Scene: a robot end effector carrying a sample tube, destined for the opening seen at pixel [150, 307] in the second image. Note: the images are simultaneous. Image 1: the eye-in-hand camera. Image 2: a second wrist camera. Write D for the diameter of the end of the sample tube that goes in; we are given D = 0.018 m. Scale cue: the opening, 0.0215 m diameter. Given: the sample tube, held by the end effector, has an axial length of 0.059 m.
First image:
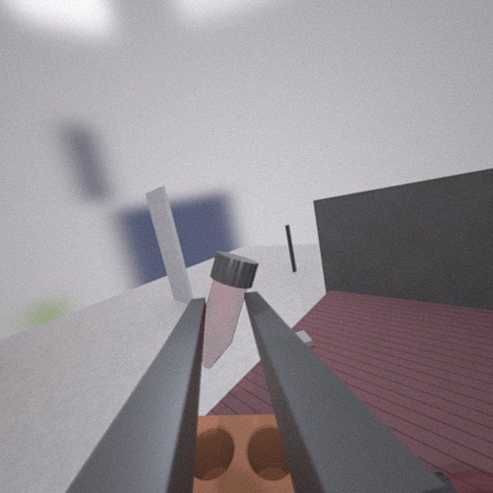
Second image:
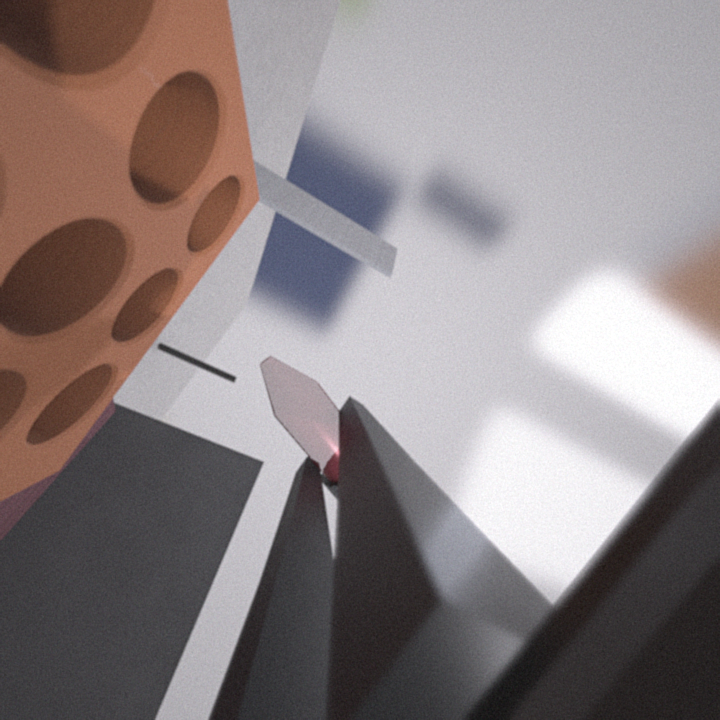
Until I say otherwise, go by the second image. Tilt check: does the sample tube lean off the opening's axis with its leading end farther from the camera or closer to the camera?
Closer
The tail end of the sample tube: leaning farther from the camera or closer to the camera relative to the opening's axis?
Farther
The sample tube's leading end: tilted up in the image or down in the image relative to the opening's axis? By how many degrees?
Up, 19 degrees
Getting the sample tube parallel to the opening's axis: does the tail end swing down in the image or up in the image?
Up
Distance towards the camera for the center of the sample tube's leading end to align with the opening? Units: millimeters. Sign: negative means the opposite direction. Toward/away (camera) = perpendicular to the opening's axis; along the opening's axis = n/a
+18.6
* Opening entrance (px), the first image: x=211, y=449
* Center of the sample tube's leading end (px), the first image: x=207, y=365
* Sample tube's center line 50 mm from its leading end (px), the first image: x=232, y=274
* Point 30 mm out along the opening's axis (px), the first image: x=204, y=394
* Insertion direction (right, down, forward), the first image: [0.07, 0.98, 0.18]
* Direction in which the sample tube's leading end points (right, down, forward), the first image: [-0.27, 0.96, 0.05]
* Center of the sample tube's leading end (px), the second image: x=265, y=360
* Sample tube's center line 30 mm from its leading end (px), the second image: x=320, y=428
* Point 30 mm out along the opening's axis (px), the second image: x=259, y=374
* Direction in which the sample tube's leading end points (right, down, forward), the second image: [-0.54, -0.79, -0.29]
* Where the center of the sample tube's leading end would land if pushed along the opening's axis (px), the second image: x=182, y=307
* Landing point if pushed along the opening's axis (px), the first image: x=212, y=411
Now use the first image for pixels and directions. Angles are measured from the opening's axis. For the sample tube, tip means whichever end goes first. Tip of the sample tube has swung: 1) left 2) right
1
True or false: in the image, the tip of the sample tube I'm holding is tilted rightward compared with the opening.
False
